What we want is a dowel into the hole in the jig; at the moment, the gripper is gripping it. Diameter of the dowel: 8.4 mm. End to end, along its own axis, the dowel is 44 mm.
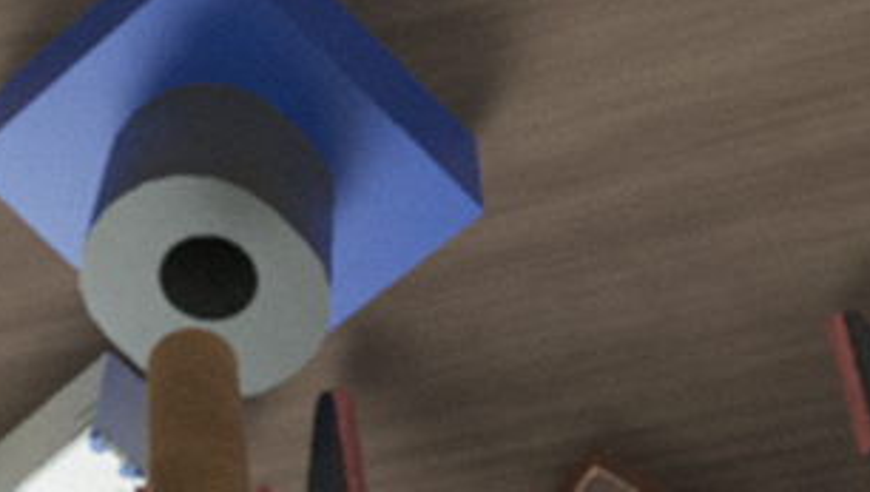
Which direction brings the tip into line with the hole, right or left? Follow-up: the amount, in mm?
right, 0.3 mm

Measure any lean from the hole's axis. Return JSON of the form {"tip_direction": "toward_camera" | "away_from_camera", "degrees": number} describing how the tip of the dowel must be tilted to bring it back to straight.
{"tip_direction": "toward_camera", "degrees": 7}

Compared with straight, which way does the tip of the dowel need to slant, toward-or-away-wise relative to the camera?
Toward the camera

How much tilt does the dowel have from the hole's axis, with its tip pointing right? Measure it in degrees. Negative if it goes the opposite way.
-6

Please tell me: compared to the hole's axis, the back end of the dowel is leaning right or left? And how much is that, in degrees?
right, 6°
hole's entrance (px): (208, 278)
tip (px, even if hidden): (192, 365)
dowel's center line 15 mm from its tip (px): (197, 456)
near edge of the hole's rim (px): (215, 234)
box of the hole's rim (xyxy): [158, 234, 258, 321]
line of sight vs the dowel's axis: 29°

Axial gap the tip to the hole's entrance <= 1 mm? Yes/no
no
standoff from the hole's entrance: 13.0 mm
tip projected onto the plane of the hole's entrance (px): (204, 287)
